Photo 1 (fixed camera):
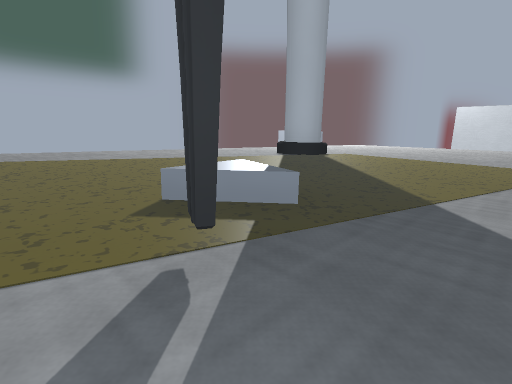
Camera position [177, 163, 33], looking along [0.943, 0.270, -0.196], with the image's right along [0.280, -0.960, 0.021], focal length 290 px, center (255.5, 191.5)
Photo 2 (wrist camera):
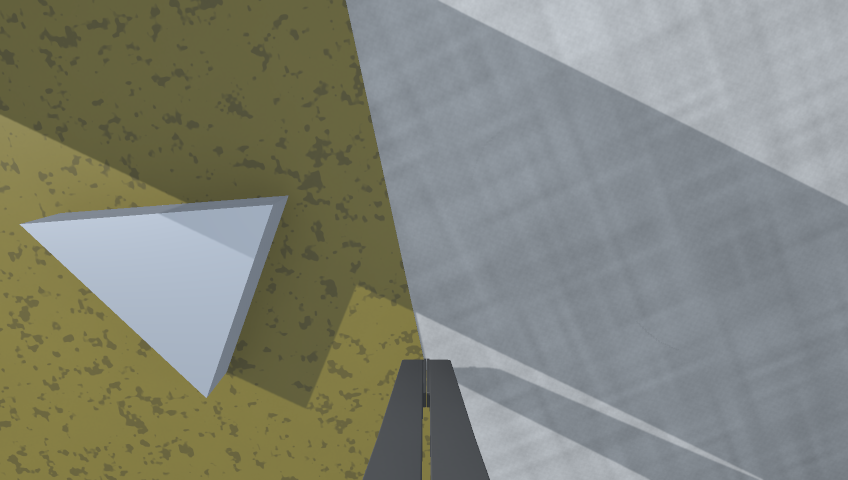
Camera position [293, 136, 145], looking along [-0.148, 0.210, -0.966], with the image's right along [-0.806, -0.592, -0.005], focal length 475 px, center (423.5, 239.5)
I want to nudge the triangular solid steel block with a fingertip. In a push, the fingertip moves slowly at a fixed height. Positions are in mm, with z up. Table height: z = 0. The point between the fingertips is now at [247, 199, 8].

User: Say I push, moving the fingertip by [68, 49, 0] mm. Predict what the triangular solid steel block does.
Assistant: It slides, and turns clockwise by about 35° (seen from above).
